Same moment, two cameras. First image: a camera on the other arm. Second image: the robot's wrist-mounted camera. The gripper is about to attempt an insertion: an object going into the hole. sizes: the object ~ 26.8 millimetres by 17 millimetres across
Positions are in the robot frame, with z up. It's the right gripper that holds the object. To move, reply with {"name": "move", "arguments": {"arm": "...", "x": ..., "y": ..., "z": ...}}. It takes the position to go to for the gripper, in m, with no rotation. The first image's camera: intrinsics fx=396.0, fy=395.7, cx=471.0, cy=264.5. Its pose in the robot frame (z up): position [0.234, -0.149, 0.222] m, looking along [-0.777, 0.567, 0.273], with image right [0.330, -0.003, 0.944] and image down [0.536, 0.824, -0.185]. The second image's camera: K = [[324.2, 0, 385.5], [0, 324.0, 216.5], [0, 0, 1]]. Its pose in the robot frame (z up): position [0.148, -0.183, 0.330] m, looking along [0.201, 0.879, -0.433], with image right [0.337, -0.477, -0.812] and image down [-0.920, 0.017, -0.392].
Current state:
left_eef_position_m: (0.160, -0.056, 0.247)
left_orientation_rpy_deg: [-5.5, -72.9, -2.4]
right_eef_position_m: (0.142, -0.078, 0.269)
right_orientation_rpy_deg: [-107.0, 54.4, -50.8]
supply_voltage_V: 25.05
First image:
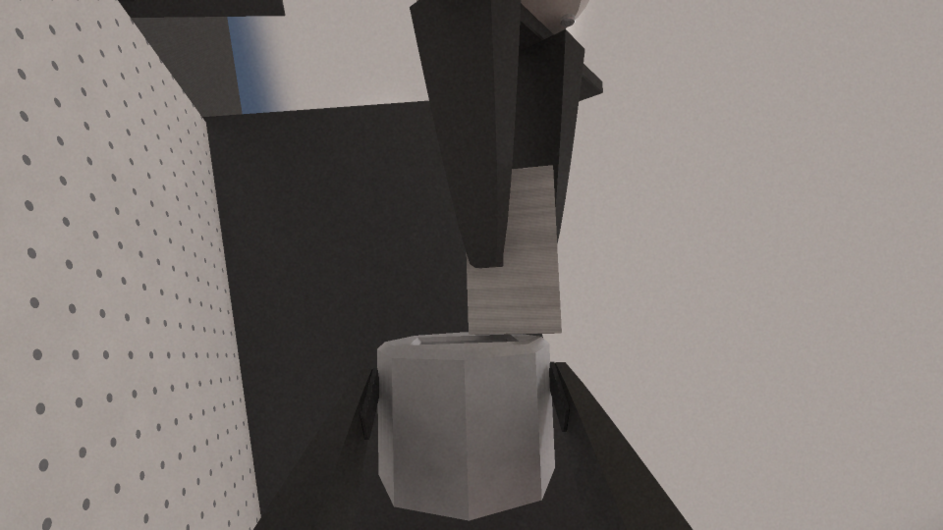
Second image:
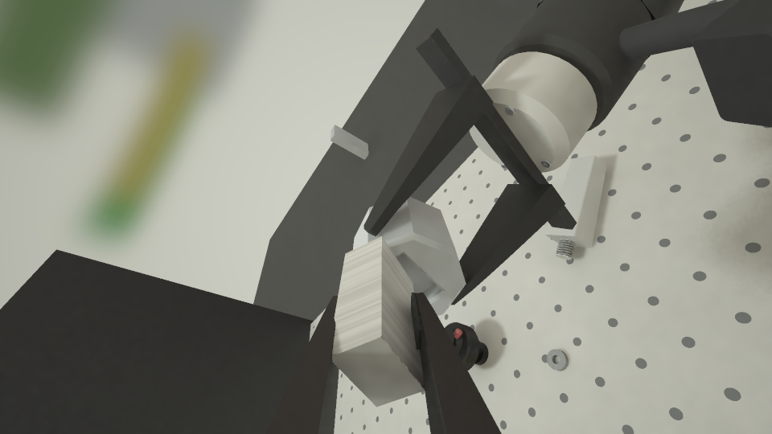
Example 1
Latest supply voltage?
25.05 V
